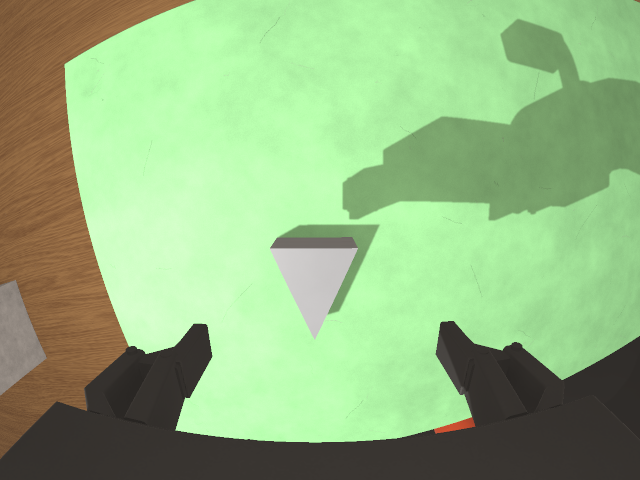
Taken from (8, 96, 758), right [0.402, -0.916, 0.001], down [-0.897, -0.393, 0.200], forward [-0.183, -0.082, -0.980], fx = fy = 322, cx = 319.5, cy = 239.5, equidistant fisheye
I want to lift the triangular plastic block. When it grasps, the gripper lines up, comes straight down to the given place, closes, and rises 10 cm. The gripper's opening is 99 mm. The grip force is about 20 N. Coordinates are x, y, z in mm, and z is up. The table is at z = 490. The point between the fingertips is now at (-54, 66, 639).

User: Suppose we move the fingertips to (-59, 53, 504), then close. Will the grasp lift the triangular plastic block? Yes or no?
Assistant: Yes

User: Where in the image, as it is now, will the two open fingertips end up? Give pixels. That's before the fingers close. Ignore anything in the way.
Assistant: (274, 271) and (392, 270)

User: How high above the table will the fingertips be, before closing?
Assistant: 14 mm

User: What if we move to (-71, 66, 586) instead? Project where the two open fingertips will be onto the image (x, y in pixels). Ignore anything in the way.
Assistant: (229, 320) and (394, 319)

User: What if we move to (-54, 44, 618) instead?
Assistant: (264, 337) and (457, 331)

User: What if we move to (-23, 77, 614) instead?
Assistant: (225, 253) and (433, 252)

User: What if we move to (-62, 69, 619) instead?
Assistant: (212, 331) and (411, 331)

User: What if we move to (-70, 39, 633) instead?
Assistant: (258, 381) and (460, 373)

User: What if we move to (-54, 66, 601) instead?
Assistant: (232, 306) and (414, 304)

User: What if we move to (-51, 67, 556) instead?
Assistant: (248, 276) and (396, 274)

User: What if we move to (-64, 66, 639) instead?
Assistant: (205, 357) and (426, 356)
